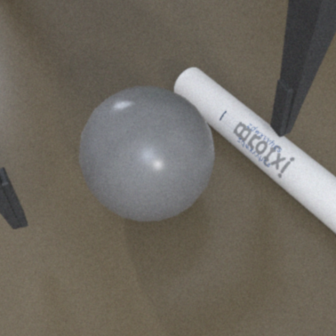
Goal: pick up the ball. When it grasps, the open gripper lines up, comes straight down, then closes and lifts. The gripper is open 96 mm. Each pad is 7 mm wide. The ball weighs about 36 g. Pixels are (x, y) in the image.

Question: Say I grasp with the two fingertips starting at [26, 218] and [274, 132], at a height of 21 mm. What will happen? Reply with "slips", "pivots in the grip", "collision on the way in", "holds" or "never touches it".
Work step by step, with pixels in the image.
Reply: Way in: clear.
The fingers overlap it by 27 mm from their tips.
Width at the pads: 47 mm
Once gripped, the pads press on it about 10° from head-on.
Weight: about 36 g
Center of mass: [147, 154], 7 mm horizontally from the middle of where it's gripped
The pads can hold that.
Answer: holds
